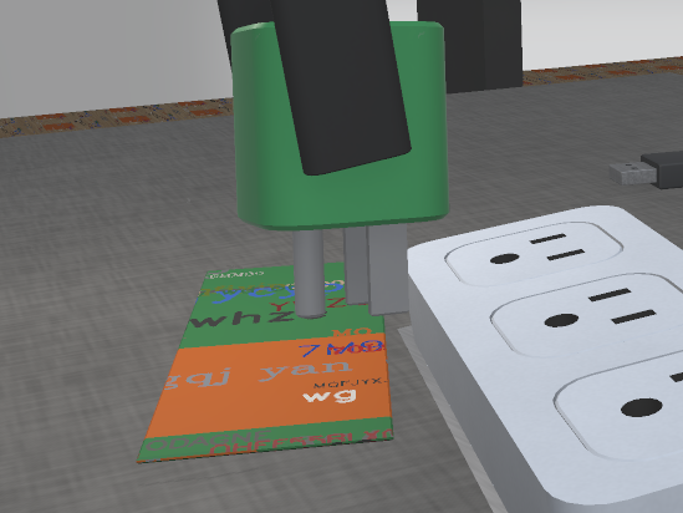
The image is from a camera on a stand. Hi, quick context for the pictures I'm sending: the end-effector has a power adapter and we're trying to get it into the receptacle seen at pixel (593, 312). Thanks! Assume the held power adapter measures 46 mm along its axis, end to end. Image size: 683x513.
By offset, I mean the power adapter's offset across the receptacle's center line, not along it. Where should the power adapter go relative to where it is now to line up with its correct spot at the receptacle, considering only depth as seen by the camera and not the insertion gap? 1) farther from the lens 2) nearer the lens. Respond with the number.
1
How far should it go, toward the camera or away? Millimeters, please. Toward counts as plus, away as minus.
-6.7 mm
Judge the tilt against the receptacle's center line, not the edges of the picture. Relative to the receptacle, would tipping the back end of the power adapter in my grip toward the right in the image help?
No
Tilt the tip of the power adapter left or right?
Right
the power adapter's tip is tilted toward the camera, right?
yes
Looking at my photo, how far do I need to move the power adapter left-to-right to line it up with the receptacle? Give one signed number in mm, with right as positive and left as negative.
+40.6 mm
